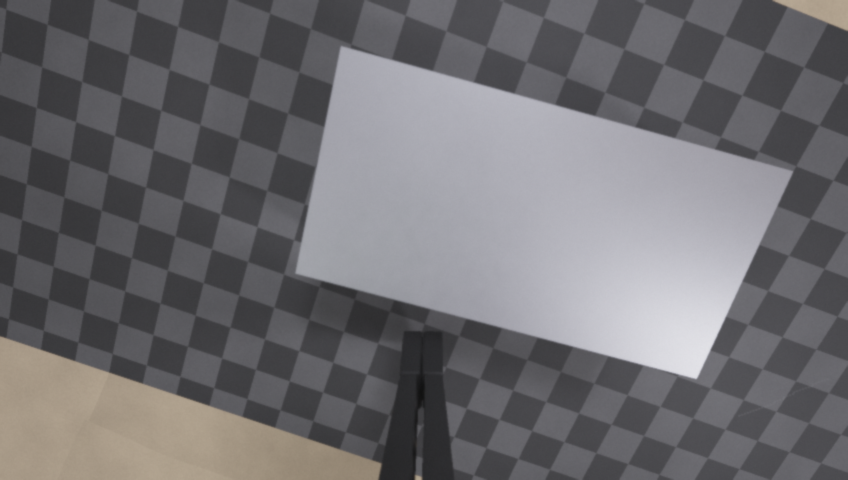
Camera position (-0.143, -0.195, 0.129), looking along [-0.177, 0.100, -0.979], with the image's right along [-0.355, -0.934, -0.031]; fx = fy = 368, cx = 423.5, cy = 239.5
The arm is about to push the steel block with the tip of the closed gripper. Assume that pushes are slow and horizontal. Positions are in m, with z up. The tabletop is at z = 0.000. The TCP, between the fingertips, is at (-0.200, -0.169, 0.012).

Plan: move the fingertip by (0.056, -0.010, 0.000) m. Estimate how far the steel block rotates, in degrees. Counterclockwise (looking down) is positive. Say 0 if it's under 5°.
-30

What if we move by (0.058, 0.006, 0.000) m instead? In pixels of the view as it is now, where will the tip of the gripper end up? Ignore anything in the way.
(340, 195)
